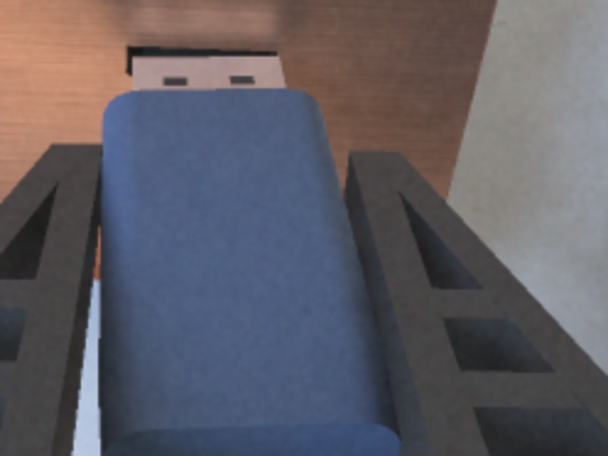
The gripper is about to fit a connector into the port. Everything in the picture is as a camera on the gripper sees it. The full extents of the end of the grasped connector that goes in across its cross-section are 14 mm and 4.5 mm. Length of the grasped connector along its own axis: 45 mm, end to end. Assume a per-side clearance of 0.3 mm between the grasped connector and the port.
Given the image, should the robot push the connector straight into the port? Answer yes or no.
No. Roll the connector 2 degrees clockwise, as seen from its tail end. Move the connector 0.6 mm to the far side. Then push it straight in.
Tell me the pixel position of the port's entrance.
[200, 70]
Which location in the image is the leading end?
[204, 75]
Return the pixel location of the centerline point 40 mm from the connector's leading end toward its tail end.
[243, 410]
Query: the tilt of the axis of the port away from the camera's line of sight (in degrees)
34 degrees
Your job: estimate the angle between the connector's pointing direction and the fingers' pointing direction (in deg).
8 degrees
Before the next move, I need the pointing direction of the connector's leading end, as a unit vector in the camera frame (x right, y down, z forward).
[-0.07, -0.59, 0.81]
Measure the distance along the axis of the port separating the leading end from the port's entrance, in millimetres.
1.7 mm
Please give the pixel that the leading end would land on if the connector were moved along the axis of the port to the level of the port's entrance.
[204, 65]
